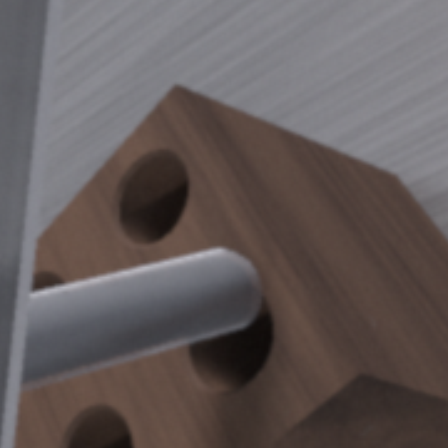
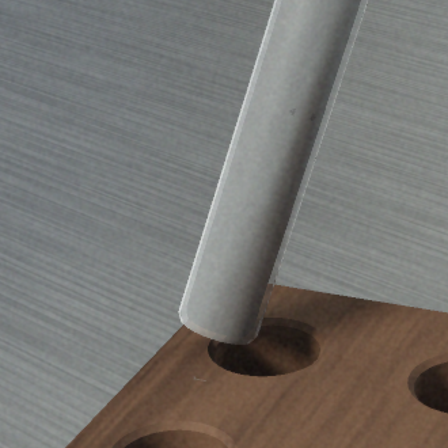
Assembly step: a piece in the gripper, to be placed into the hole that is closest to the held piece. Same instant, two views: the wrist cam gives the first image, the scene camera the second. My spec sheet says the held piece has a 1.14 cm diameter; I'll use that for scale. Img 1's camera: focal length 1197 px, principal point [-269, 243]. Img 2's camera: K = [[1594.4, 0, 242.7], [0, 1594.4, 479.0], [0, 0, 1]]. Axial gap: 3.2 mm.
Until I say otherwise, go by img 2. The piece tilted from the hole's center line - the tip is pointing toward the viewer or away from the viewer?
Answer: Toward
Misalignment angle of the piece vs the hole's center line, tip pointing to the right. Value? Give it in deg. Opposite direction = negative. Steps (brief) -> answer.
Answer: Tip at [216, 329]
30 mm back along its center line: [283, 120]
If it were straight, that would be at [201, 123]
The difference has a component of 82.1 px to the right
At about 7.71 px/mm, that's 82.1 / 7.71 = 10.6 mm
Its rear end leans asin(10.6 / 30) = 21° that way, so its tip points to the left
=> -21
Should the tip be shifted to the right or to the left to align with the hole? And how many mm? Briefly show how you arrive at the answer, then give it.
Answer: Tip at [216, 329], hole at [266, 346]
Gap along the axis ≈ 3.2 mm
Pushed straight in, it lands at [217, 349]
Its miss has a component of 49.6 px to the left
Scale that way ≈ 7.16 px/mm
Offset = 49.6 / 7.16 = 6.9 mm
=> 6.9 mm right
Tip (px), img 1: [230, 288]
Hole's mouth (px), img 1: [225, 338]
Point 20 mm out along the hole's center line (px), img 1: [119, 305]
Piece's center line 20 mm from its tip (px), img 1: [128, 315]
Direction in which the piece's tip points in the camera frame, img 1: [0.87, -0.16, 0.47]
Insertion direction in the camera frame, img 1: [0.88, 0.25, 0.40]
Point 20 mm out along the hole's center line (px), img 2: [260, 214]
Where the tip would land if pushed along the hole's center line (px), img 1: [246, 293]
